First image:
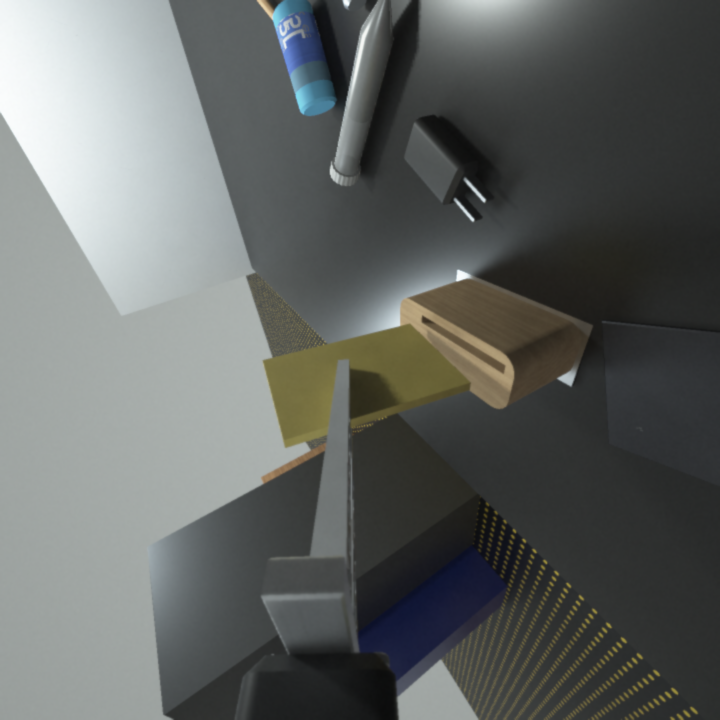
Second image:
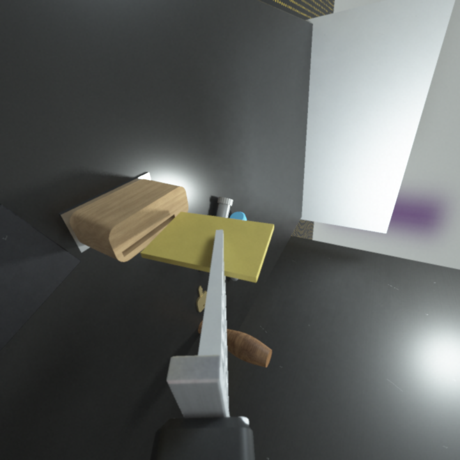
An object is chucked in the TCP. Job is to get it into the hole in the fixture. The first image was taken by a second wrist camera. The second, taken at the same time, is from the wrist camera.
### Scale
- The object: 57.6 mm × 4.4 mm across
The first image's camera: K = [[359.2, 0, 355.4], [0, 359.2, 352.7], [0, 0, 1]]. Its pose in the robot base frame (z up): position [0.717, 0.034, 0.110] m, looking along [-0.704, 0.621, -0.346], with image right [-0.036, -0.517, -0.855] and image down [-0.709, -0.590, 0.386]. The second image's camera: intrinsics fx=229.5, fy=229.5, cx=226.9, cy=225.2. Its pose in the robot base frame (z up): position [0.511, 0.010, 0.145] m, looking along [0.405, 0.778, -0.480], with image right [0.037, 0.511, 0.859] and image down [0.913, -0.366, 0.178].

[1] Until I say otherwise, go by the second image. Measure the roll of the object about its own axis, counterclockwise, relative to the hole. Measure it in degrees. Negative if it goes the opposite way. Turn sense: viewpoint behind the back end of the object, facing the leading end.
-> 0
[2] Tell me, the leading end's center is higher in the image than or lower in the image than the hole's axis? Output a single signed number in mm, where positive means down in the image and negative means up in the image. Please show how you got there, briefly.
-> Leading end at x=163, y=231, hole at x=151, y=233
Gap along the axis ≈ 11.8 mm
Pushed straight in, it lands at x=152, y=228
Its miss has a component of 5.2 px up in the image
Scale that way ≈ 1.22 px/mm
Offset = 5.2 / 1.22 = 4.3 mm
So: -4.3
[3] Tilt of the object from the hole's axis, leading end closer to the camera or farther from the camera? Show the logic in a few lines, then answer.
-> Leading end at x=163, y=231
50 mm back along its center line: x=221, y=241
If it were straight, that would be at x=215, y=249
The difference has a component of 3.7 px farther from the camera
At about 0.63 px/mm, that's 3.7 / 0.63 = 5.9 mm
Its back end leans asin(5.9 / 50) = 7° that way, so its leading end points closer to the camera
So: Closer
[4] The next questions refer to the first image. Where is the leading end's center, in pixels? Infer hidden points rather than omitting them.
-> x=436, y=352
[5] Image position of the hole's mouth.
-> x=458, y=341
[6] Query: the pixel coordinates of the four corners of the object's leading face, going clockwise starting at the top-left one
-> x=410, y=323, x=471, y=382, x=470, y=390, x=410, y=330
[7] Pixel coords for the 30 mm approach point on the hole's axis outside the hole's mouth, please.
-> x=410, y=361
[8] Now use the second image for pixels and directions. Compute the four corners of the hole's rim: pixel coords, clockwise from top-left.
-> x=121, y=252, x=174, y=214, x=175, y=218, x=124, y=257
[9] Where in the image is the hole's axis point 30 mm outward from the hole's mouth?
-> x=179, y=243
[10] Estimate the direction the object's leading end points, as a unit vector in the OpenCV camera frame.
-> [-0.94, -0.14, 0.31]
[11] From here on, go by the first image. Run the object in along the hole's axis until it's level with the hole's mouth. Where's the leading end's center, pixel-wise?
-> x=454, y=345
